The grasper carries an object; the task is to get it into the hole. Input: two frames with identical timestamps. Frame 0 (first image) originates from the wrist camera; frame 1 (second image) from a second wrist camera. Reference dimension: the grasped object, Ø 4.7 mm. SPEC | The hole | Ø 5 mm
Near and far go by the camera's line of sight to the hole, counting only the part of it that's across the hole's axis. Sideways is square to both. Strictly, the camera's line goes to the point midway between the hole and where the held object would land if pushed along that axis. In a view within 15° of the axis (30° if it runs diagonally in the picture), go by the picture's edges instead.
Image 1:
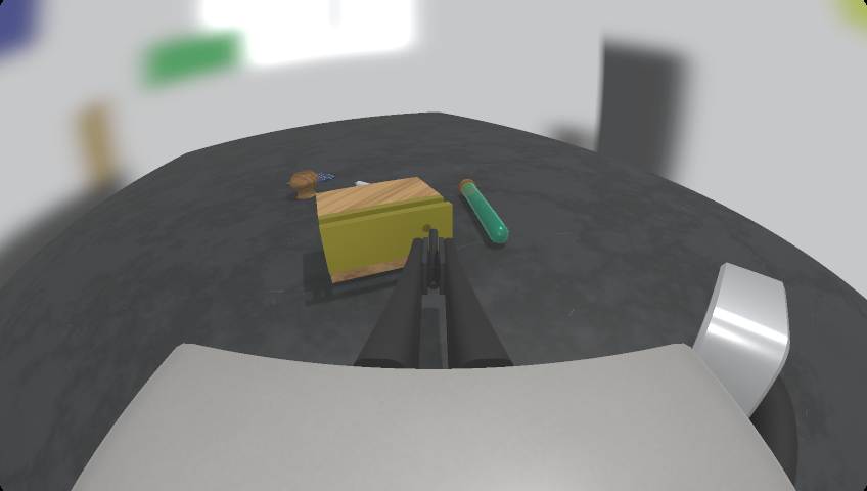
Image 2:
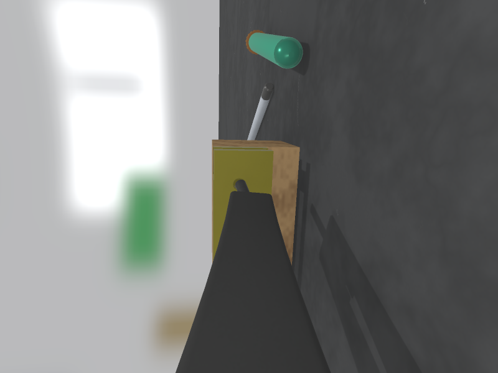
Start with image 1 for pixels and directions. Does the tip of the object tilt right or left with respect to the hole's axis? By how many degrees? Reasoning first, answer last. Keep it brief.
Tip at (433,231)
30 mm back along its center line: (433,268)
If it were straight, that would be at (458,258)
The difference has a component of 25.0 px left
At about 2.2 px/mm, that's 25.0 / 2.2 = 11.4 mm
Its tail end leans asin(11.4 / 30) = 22° that way, so its tip points right
Final answer: Right, 22°
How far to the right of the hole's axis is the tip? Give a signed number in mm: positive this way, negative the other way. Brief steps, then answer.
Tip at (433,231), hole at (427,228)
Gap along the axis ≈ 5.1 mm
Pushed straight in, it lands at (430,227)
Its miss has a component of 2.8 px right
Scale that way ≈ 1.83 px/mm
Offset = 2.8 / 1.83 = 1.5 mm
Final answer: 1.5
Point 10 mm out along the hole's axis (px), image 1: (433,236)
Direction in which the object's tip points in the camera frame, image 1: [0.00, -0.60, 0.80]
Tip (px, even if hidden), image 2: (240,183)
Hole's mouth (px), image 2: (239,184)
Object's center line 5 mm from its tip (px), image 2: (242,189)
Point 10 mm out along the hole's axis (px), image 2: (241,189)
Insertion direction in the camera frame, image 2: [-0.13, -0.23, 0.96]
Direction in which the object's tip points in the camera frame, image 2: [-0.24, -0.57, 0.78]
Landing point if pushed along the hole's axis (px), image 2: (239,180)
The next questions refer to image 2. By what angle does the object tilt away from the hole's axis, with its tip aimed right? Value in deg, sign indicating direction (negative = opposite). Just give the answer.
-7
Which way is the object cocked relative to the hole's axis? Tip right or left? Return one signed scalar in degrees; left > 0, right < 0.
7
